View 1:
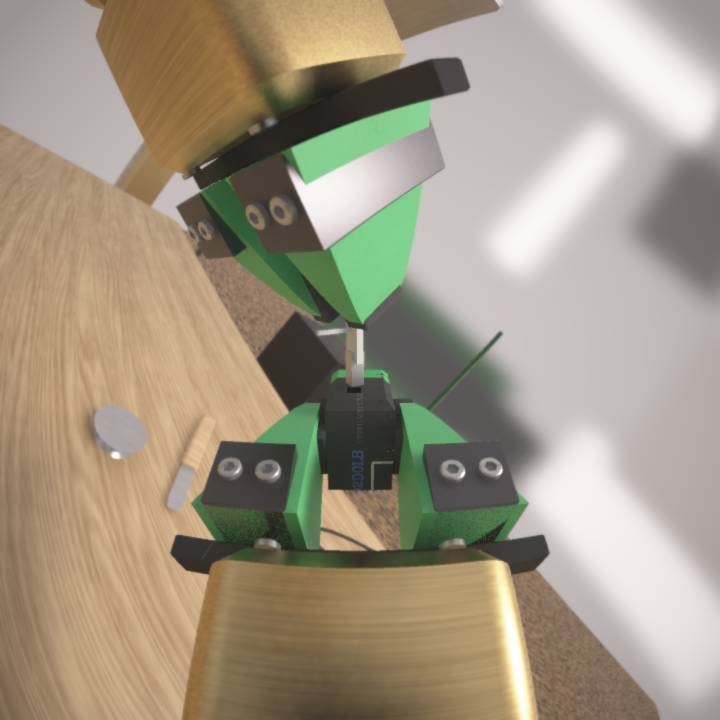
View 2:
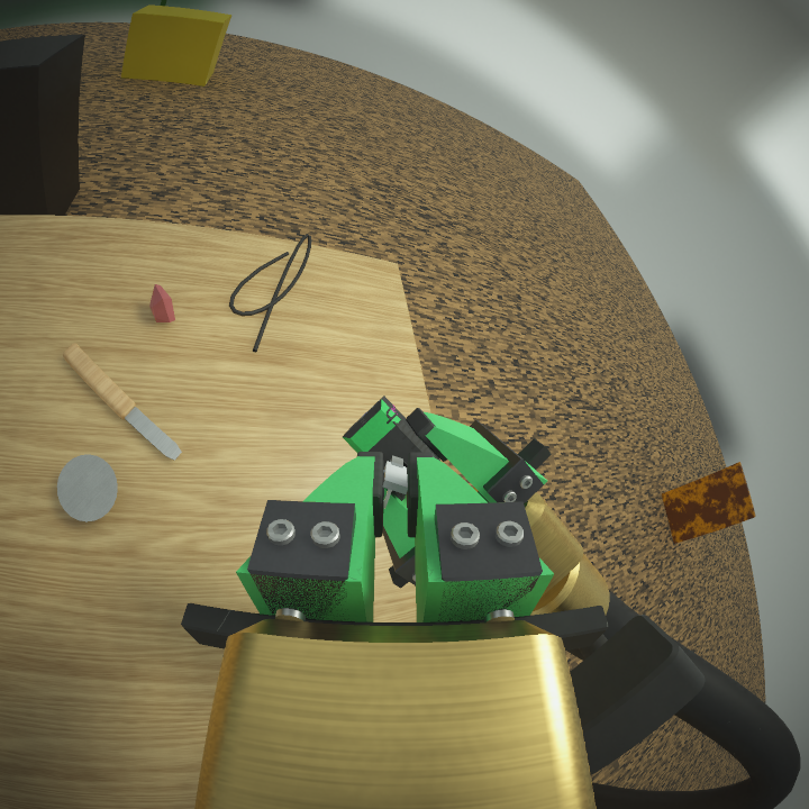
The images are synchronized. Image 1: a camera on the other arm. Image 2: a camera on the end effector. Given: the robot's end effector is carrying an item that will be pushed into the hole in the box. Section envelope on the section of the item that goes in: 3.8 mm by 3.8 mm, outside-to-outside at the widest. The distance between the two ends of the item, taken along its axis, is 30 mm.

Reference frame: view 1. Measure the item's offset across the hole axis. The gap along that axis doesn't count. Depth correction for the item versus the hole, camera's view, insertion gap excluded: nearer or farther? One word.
nearer
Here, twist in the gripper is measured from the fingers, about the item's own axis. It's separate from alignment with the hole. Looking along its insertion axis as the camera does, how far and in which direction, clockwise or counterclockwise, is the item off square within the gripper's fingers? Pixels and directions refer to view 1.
It's 19° clockwise off square in the fingers.
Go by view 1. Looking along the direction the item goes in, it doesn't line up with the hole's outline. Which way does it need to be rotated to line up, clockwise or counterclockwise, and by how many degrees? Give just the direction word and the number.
clockwise 27
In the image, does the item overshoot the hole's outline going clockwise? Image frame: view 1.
No.
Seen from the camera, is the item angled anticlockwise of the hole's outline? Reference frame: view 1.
Yes
